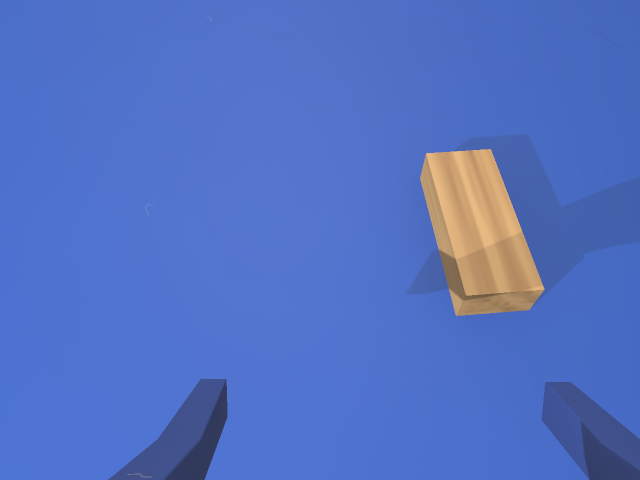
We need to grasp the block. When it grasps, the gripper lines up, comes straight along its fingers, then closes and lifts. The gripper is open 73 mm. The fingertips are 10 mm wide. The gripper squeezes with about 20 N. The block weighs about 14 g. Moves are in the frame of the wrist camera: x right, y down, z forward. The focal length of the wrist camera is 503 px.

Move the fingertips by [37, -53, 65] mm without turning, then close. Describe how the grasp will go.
It's held firmly, and lifts cleanly.

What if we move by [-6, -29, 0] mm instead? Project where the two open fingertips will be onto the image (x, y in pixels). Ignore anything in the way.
[201, 273] and [517, 275]

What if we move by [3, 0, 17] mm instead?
[249, 378] and [525, 381]

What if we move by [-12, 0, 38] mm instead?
[209, 359] and [448, 361]

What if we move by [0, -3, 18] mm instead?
[239, 366] and [513, 368]

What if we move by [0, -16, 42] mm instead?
[251, 304] and [483, 306]

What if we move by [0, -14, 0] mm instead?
[225, 337] and [541, 339]

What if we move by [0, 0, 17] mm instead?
[239, 378] and [514, 380]
